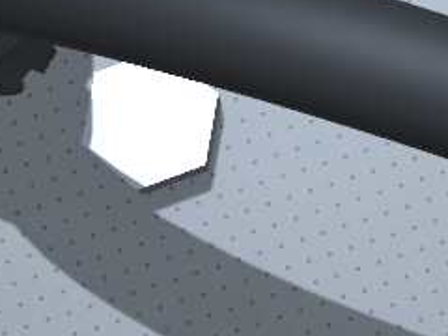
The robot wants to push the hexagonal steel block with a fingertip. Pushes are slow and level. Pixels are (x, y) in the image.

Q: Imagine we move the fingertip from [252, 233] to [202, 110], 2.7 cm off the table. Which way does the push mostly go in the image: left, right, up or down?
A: up

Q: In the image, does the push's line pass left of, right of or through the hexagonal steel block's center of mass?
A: Right of it

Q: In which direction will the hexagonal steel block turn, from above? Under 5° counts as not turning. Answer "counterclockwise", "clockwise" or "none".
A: counterclockwise
